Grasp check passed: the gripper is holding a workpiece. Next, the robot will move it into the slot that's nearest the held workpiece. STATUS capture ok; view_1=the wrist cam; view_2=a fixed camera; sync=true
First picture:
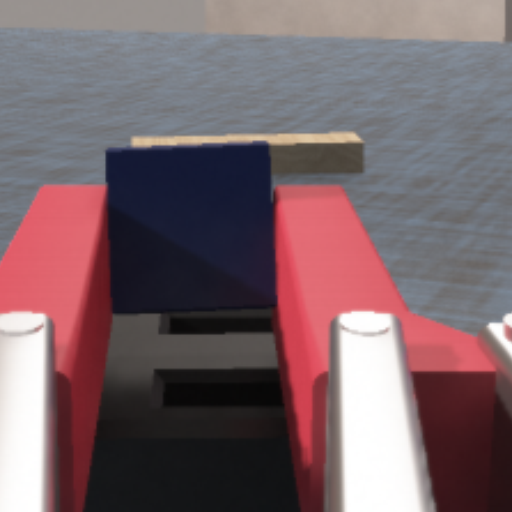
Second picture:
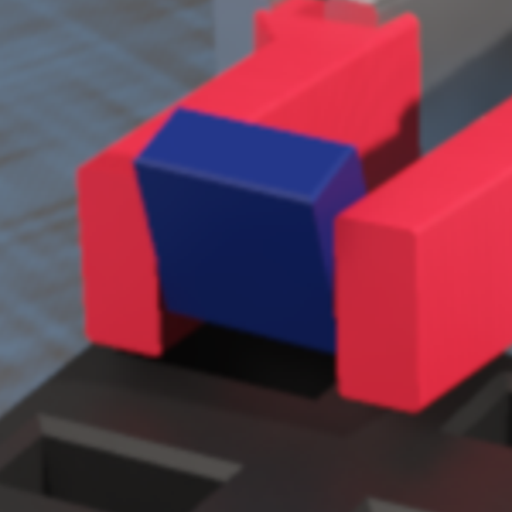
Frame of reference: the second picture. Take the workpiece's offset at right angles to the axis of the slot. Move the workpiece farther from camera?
Yes
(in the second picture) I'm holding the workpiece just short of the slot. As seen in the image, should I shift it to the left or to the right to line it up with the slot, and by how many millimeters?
To the left, 3.4 mm
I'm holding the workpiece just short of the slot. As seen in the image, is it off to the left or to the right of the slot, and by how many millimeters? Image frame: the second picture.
To the right, 3.4 mm
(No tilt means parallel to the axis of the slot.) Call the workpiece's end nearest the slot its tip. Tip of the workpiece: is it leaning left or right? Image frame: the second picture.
Right.
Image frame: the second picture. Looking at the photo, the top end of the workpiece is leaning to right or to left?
left
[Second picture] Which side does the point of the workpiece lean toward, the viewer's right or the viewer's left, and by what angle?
The viewer's right, 6°
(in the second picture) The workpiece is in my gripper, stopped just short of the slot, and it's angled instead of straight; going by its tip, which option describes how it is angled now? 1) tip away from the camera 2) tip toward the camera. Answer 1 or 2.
1
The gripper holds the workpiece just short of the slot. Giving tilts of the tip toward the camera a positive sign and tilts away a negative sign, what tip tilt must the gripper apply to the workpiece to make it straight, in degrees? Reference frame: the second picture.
+13°
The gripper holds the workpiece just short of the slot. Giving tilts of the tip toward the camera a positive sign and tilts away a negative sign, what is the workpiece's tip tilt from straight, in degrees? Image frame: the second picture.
-13°
